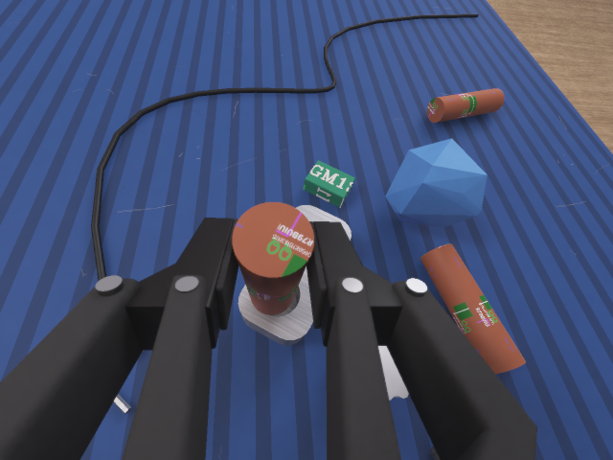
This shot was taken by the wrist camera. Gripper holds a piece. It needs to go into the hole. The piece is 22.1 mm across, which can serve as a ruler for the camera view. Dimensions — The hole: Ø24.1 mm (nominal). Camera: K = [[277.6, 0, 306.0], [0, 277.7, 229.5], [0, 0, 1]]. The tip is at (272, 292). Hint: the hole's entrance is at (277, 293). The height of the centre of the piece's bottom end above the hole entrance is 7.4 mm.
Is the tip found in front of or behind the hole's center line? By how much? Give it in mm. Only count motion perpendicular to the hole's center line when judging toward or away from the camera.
in front, 2 mm

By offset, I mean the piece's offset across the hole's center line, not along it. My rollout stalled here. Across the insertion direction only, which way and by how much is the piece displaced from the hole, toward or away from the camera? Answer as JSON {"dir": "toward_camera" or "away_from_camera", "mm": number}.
{"dir": "toward_camera", "mm": 2}

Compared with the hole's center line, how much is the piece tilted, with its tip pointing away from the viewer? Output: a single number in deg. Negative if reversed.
5

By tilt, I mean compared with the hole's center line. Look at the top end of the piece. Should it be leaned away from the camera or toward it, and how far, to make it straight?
Away from the camera, 5 degrees
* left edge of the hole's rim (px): (255, 292)
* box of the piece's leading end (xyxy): [250, 272, 293, 315]
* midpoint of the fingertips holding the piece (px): (273, 238)
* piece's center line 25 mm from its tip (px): (272, 281)
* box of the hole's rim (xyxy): [255, 272, 300, 316]
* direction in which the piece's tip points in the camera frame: [-0.12, 0.41, 0.91]
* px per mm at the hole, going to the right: 1.9
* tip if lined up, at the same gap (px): (278, 289)
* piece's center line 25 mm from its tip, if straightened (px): (273, 276)
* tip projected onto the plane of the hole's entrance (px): (272, 296)
